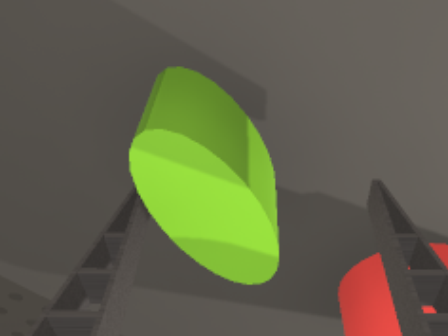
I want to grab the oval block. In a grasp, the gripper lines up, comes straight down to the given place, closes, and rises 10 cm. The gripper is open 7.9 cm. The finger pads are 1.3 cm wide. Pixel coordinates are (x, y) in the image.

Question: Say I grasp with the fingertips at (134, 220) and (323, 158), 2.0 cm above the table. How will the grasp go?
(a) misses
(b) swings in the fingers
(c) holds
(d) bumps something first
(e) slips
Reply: c
